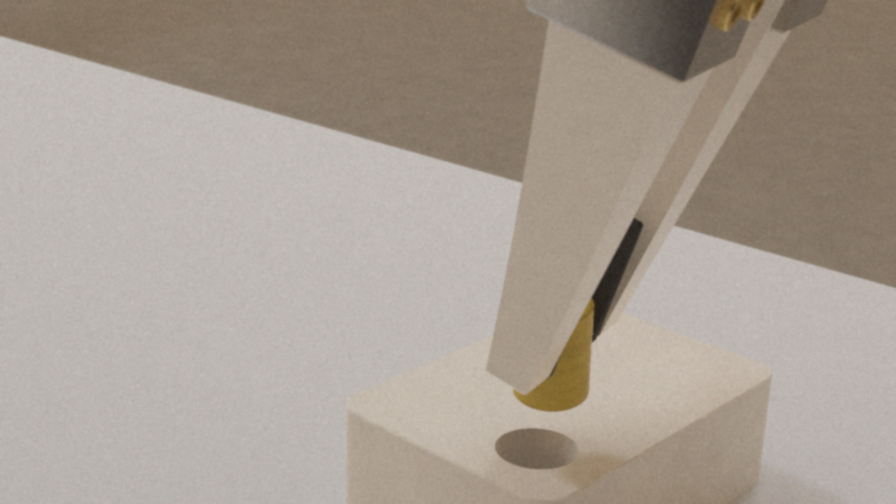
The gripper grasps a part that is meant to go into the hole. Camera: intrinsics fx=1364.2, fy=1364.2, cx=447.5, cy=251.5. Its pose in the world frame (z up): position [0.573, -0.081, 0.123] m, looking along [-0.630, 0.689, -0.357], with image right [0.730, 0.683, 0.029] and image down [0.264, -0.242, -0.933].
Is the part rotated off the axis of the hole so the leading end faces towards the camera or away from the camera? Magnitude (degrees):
away, 11 degrees

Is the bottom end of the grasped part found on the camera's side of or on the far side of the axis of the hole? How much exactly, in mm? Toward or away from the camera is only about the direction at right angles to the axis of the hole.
camera's side, 0.8 mm
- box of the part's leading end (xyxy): [512, 365, 589, 411]

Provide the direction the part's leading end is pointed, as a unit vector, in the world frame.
[-0.09, 0.16, -0.98]
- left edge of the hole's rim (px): x=494, y=445

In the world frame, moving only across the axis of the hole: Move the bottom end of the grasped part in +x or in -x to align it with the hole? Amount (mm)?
-x, 1.7 mm
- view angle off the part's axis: 53 degrees
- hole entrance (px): x=536, y=448
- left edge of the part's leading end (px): x=512, y=386

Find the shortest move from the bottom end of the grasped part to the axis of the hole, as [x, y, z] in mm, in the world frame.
[-1.7, -0.3, 0.0]
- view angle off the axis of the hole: 61 degrees
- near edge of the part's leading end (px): x=549, y=411
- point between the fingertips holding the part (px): x=553, y=350
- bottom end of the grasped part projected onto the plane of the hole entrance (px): x=546, y=451
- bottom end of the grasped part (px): x=550, y=388

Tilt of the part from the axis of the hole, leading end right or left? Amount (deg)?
right, 1 degree
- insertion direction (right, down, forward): [-0.03, 0.93, 0.36]
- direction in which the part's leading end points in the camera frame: [0.01, 0.85, 0.52]

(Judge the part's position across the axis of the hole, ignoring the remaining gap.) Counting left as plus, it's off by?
-1.6 mm

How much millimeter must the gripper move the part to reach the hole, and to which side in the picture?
1.6 mm to the left
